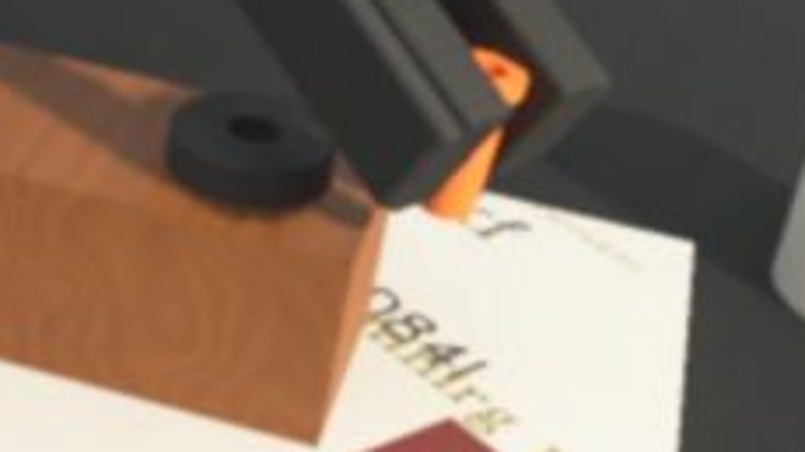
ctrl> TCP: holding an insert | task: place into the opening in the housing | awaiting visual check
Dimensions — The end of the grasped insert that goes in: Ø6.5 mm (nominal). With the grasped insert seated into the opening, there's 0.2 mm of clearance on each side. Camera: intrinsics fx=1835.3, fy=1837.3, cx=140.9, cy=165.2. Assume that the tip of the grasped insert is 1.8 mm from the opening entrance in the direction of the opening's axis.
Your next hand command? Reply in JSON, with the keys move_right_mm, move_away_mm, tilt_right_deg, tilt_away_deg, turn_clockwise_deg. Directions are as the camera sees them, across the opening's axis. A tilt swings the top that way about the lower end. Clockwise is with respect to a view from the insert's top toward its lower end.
{"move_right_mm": -23.2, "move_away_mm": 13.9, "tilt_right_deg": -5, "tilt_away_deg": -1, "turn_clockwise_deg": 0}
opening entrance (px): x=254, y=129
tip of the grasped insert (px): x=444, y=206
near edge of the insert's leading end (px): x=443, y=219
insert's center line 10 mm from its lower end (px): x=468, y=128
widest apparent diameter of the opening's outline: 57 px
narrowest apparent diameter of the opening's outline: 26 px
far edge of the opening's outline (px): x=257, y=116
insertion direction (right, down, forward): [-0.11, 0.87, 0.48]
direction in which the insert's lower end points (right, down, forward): [-0.19, 0.86, 0.47]
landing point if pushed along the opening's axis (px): x=441, y=220
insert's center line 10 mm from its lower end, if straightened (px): x=461, y=127
